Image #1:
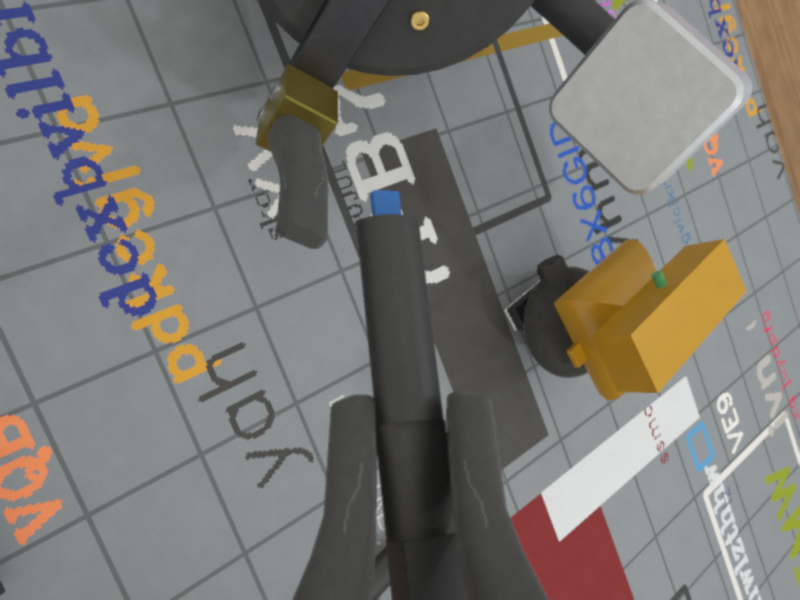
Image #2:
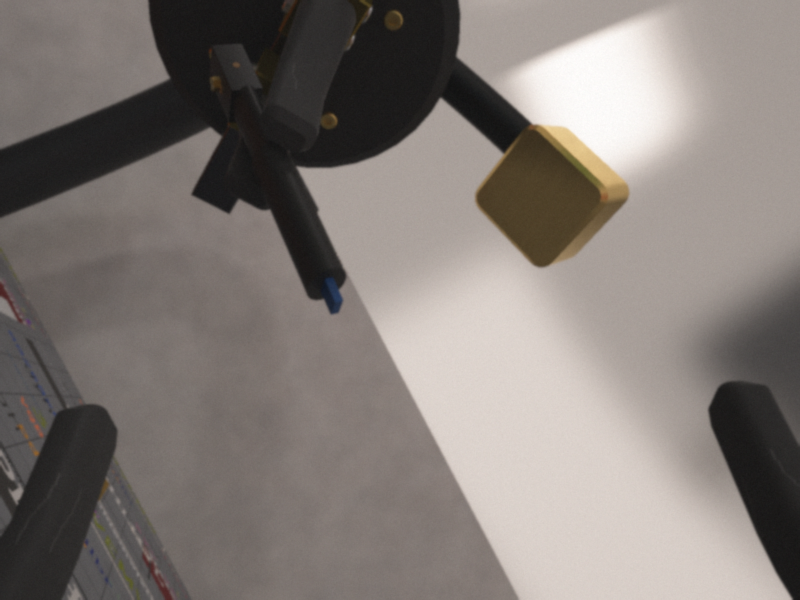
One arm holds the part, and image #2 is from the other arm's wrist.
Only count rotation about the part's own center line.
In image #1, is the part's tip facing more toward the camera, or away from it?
Away

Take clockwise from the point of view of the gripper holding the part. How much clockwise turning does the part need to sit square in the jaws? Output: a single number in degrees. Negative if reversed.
-23
